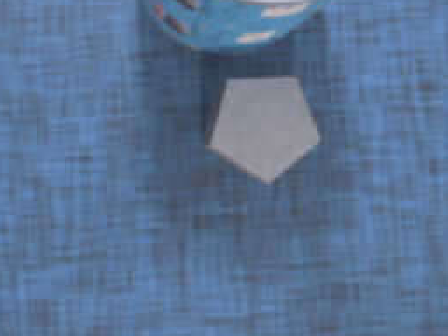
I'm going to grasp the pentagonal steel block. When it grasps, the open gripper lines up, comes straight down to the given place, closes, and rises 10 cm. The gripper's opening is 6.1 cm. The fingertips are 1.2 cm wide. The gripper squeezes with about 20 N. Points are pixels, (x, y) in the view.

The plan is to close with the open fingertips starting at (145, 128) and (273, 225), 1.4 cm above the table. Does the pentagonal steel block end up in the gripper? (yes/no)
no
